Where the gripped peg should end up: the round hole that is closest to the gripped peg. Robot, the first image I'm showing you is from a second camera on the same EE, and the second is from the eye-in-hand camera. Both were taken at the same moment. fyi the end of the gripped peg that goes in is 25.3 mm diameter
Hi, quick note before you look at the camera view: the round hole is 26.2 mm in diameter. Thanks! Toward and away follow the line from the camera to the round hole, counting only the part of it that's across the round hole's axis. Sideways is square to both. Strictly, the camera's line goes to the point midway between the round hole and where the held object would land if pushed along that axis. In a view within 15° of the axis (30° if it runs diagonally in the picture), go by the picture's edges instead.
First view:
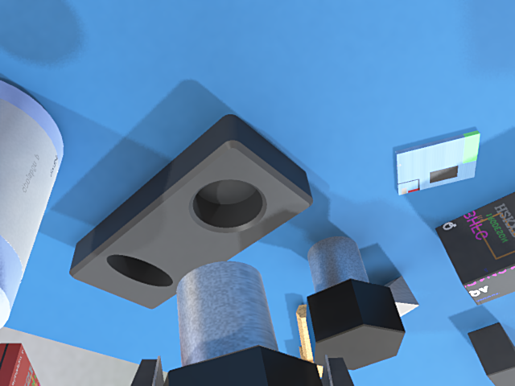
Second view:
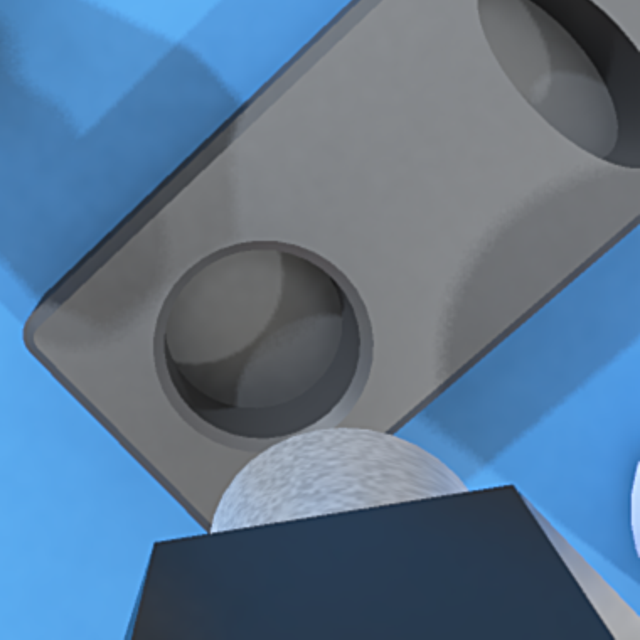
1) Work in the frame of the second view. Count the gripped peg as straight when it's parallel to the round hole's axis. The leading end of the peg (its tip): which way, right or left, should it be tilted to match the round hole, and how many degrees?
Left, 5°

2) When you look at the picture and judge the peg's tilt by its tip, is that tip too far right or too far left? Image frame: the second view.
The tip is too far right.

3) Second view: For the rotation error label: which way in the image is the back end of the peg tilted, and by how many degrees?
Left, 5°

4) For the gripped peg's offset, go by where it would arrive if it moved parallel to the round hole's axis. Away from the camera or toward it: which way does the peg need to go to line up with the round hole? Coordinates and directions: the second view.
toward

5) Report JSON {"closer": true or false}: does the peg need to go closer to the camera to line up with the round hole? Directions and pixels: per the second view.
{"closer": true}

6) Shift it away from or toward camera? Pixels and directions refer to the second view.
Toward
